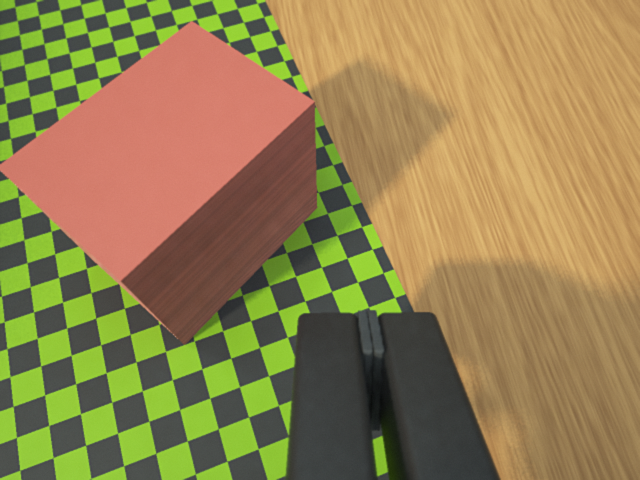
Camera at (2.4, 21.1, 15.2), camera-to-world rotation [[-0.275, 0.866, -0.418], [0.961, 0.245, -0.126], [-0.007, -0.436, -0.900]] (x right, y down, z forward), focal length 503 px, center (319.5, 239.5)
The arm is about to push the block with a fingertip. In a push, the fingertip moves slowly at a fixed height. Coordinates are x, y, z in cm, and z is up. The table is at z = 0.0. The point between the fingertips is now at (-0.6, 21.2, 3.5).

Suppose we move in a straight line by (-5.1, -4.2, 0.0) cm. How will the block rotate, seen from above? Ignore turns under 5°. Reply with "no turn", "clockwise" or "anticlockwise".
anticlockwise

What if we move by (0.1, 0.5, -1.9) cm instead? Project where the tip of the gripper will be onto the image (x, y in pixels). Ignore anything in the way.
(379, 374)

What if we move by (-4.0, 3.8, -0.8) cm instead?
(532, 252)

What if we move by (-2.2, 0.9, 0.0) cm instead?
(422, 273)

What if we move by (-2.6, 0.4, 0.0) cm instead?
(404, 252)
